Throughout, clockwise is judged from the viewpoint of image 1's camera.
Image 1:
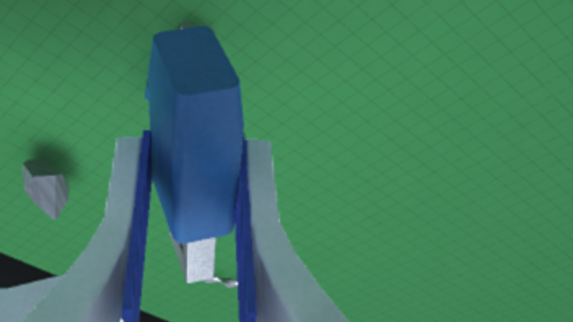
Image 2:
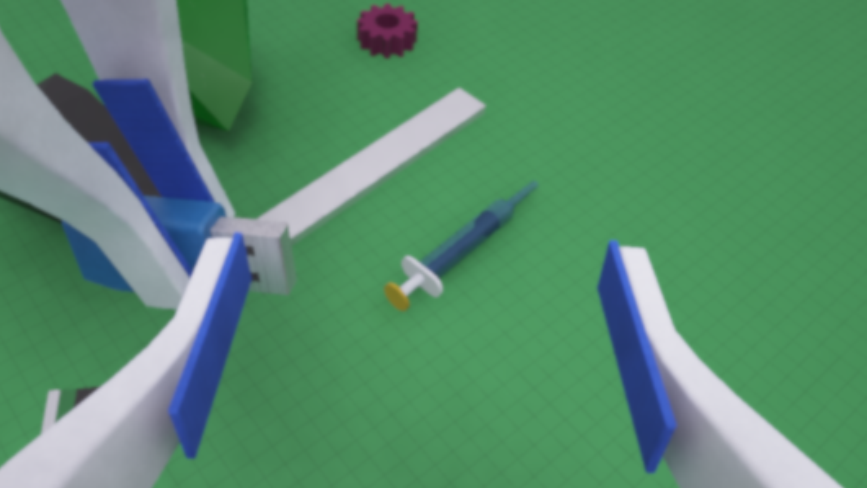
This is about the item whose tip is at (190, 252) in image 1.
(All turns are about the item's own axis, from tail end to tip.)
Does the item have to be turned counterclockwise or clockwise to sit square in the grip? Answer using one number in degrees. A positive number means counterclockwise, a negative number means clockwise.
-17
